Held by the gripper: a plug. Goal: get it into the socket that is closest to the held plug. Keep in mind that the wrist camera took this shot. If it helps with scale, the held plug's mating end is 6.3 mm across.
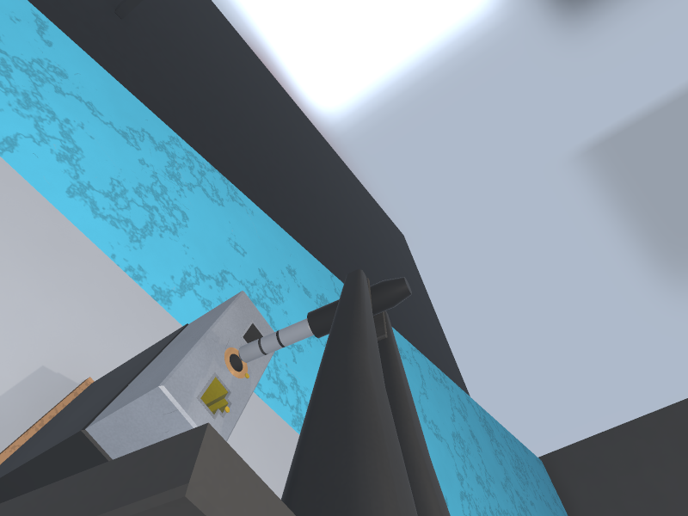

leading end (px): x=242, y=355
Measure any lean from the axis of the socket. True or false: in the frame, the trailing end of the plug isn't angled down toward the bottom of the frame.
False
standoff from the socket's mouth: 0.002 m
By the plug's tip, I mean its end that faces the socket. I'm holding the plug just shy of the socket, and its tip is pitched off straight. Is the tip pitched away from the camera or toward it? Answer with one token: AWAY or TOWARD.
TOWARD
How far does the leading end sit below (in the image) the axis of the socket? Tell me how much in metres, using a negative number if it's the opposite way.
-0.001
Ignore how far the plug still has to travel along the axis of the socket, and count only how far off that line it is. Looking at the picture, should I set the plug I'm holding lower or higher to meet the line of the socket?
lower
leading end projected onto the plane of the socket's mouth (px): x=237, y=357
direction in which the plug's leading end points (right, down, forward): [-0.89, 0.40, 0.22]
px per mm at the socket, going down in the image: 2.8
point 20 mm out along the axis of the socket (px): x=279, y=338
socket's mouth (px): x=236, y=362
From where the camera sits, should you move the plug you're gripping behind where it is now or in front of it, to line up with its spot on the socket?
In front
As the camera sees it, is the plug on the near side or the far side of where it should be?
the far side
